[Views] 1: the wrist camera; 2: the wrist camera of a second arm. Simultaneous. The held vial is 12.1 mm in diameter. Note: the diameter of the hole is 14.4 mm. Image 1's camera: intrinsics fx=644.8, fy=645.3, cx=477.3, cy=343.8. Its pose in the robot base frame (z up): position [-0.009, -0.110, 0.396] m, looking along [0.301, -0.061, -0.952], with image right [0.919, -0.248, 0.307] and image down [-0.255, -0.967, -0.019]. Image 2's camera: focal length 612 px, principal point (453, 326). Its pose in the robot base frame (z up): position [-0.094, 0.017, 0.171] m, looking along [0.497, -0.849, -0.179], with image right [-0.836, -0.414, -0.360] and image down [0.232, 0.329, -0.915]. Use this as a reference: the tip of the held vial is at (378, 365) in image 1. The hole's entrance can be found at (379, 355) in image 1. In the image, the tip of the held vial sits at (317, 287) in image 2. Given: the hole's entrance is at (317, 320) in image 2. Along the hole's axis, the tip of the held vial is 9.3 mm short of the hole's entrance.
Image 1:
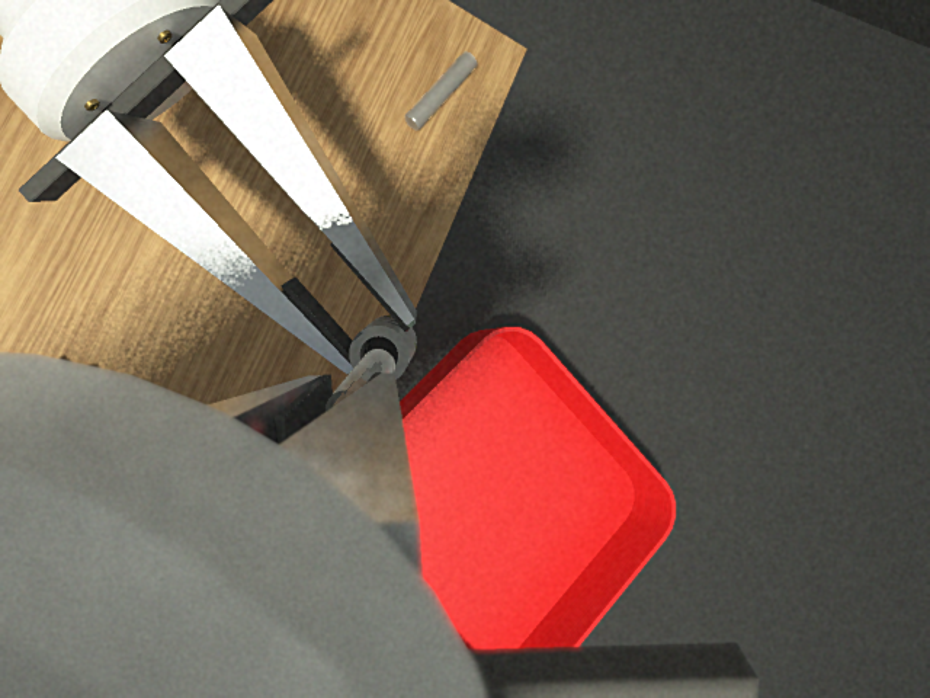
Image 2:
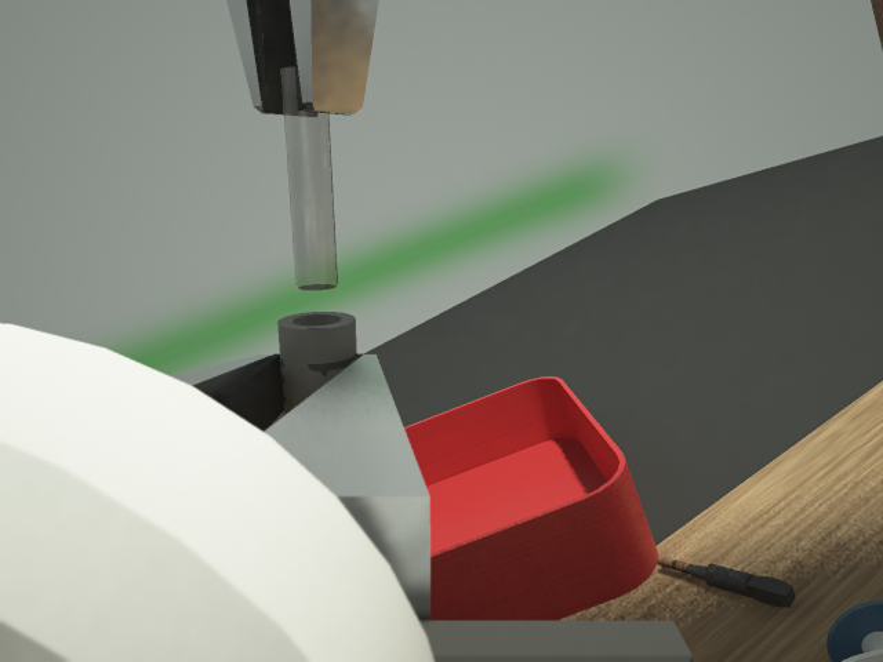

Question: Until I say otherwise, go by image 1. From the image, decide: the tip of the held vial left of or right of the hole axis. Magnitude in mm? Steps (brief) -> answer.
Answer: Tip at (378, 365), hole at (379, 355)
Gap along the axis ≈ 9.3 mm
Pushed straight in, it lands at (382, 359)
Its miss has a component of 3.4 px right
Scale that way ≈ 2.68 px/mm
Offset = 3.4 / 2.68 = 1.3 mm
Answer: right, 1.3 mm

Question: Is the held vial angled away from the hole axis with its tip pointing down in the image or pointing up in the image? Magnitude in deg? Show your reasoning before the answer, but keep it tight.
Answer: Tip at (378, 365)
10 mm back along its center line: (374, 371)
If it were straight, that would be at (374, 371)
The difference has a component of 0.1 px down in the image
At about 2.84 px/mm, that's 0.1 / 2.84 = 0.0 mm
Its back end leans asin(0.0 / 10) = 0° that way
Answer: 0 degrees

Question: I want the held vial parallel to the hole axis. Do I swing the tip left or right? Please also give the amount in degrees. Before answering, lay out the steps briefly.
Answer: Tip at (378, 365)
10 mm back along its center line: (374, 371)
If it were straight, that would be at (374, 371)
The difference has a component of 0.4 px right
At about 2.9 px/mm, that's 0.4 / 2.9 = 0.1 mm
Its back end leans asin(0.1 / 10) = 1° that way, so its tip points left
Answer: right, 1 degree
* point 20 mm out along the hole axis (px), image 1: (369, 366)
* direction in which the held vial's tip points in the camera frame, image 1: [-0.01, -0.18, 0.98]
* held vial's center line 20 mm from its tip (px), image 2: (313, 217)
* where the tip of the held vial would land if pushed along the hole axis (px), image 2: (318, 318)

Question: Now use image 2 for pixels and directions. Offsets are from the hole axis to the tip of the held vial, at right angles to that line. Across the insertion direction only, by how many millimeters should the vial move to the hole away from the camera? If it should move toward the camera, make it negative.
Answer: -2.1 mm
